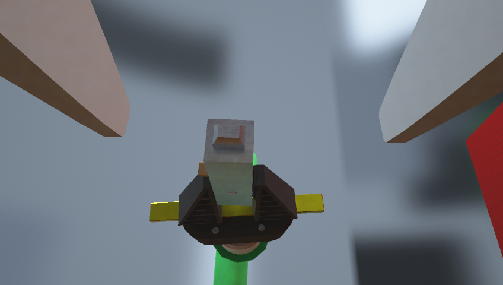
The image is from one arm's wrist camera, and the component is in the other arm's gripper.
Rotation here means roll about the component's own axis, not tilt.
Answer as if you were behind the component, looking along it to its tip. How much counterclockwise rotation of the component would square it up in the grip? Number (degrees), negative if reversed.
-6

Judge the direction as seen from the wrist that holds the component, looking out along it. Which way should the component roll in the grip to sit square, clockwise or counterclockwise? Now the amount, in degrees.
6° clockwise
